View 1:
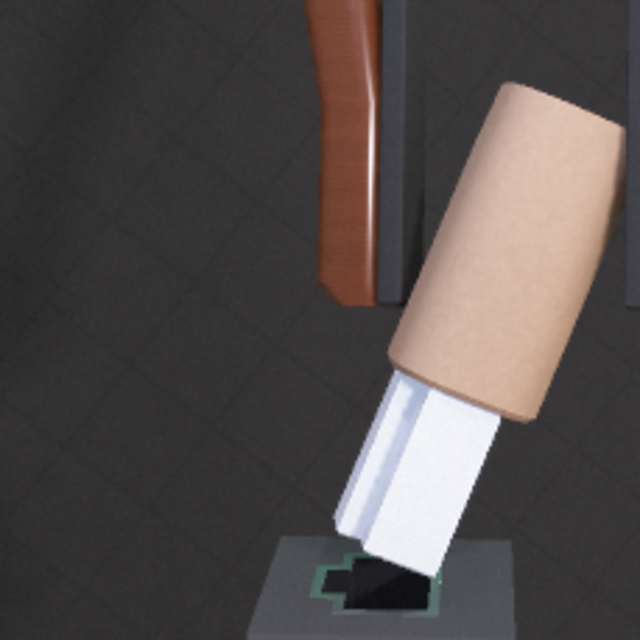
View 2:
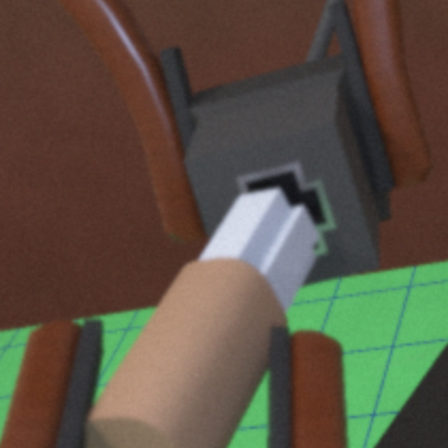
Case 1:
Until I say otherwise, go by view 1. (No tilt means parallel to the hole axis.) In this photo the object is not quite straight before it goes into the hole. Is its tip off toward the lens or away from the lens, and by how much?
Toward the lens, 8°
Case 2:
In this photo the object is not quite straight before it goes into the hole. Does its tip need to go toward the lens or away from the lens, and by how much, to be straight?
Away from the lens, 8°
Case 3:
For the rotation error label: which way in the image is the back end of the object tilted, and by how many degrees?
Right, 22°
